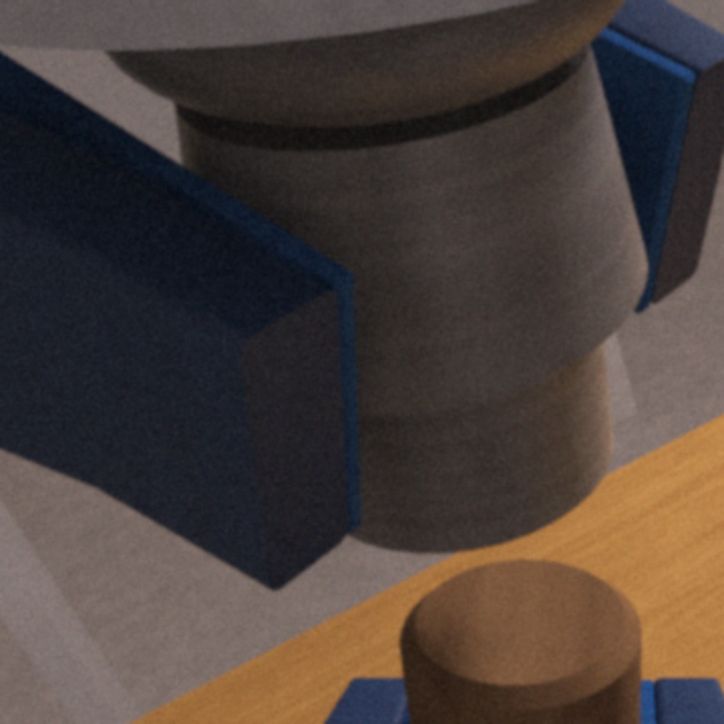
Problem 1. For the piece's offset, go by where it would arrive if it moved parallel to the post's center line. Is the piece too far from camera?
Yes

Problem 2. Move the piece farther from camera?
No

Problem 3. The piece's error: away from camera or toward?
Away from the camera.

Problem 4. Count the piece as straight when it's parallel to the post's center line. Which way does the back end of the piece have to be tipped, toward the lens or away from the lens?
Away from the lens

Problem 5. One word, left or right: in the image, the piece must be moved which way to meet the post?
right

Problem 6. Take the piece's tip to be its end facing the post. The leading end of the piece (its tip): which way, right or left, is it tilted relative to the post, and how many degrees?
Right, 5°

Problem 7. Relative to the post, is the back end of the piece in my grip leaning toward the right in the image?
No
